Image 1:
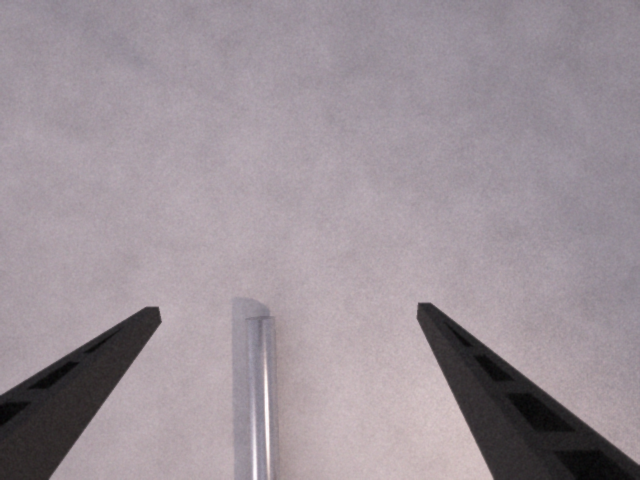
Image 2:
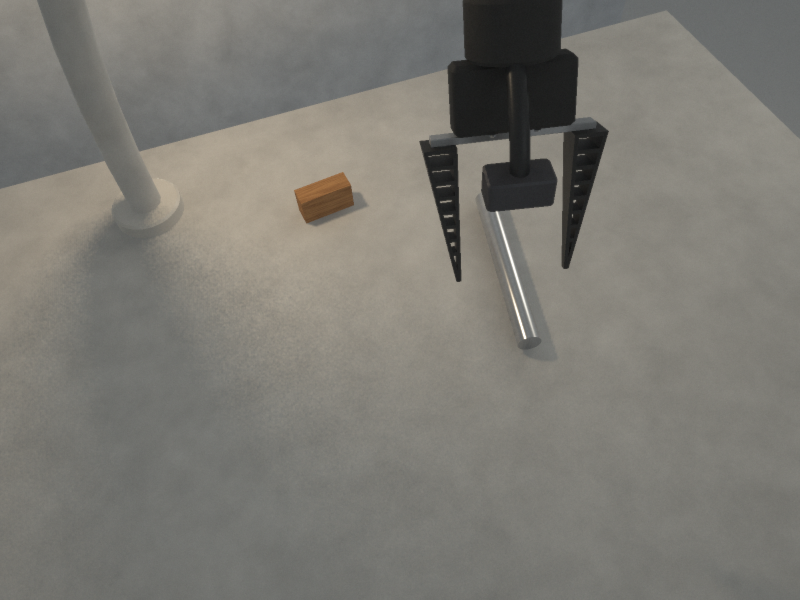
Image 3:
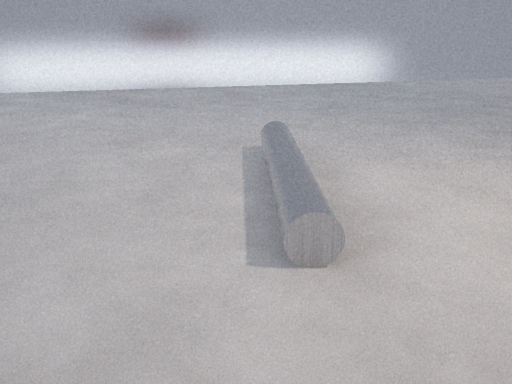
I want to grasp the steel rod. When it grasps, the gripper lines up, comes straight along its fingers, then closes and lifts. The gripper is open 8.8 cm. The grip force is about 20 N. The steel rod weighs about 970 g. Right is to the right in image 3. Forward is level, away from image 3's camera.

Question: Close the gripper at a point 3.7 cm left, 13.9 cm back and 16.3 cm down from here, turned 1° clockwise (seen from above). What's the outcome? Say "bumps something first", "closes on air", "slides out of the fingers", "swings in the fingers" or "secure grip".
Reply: slides out of the fingers
